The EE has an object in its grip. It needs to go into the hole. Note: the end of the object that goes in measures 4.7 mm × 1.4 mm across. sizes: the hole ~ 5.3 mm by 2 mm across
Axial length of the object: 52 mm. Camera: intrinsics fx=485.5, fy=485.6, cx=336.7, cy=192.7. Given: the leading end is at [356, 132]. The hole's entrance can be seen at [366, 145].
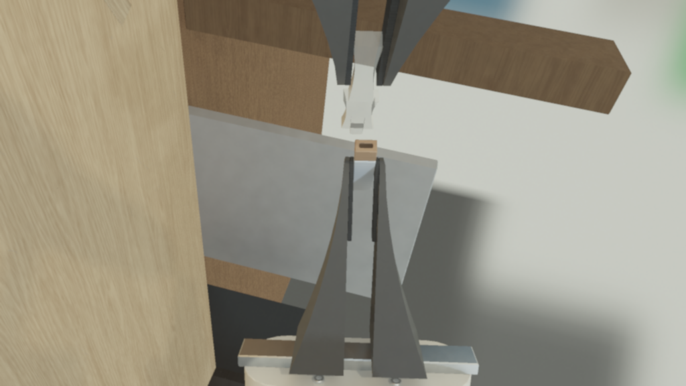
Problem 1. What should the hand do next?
Tilt the object's rear end 2° left, pivoting on its leading end. Shift the object 4.0 mm right. Then guide it straight in.
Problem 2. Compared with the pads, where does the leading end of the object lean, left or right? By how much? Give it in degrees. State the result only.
0°
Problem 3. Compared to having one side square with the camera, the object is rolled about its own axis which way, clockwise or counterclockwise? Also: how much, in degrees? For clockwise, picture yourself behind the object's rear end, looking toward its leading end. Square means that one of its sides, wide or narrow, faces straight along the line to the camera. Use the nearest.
counterclockwise, 7°
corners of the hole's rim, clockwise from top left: [359, 142], [373, 143], [373, 148], [359, 147]
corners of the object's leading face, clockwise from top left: [350, 131], [361, 131], [361, 134], [350, 134]
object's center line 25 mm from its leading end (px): [360, 95]
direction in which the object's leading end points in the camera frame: [-0.03, 0.36, 0.93]
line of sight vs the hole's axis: 26°
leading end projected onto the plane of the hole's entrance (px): [355, 145]
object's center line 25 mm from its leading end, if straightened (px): [357, 95]
